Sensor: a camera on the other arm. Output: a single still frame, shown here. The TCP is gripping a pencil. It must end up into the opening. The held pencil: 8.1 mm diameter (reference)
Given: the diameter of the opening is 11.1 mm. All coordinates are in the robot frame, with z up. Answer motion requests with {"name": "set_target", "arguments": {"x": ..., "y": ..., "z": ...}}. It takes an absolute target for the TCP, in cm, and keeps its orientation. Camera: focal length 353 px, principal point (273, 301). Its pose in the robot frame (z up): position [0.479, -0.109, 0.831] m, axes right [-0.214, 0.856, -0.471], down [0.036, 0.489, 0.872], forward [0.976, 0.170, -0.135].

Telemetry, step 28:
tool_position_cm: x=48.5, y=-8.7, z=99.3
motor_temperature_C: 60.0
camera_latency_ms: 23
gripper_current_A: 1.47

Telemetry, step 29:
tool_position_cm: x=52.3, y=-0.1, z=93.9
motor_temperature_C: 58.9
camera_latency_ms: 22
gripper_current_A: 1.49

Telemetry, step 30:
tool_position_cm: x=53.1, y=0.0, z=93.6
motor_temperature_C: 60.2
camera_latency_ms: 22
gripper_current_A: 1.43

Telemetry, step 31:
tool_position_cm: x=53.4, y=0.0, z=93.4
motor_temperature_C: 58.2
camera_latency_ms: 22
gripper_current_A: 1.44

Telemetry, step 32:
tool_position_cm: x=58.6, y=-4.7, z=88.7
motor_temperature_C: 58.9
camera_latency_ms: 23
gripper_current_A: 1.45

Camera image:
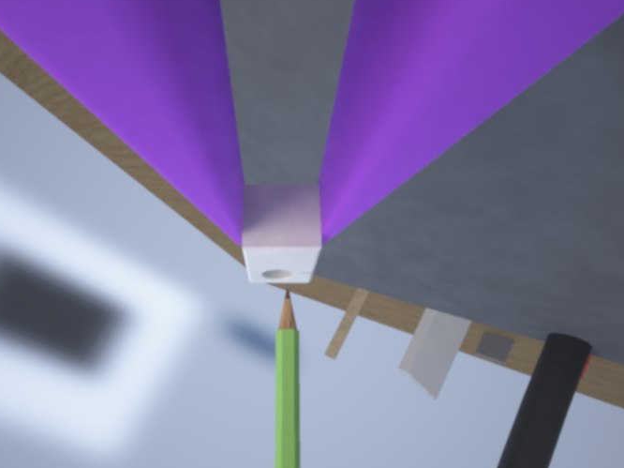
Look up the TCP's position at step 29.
x=52.3, y=-0.1, z=93.9
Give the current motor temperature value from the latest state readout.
58.9 C
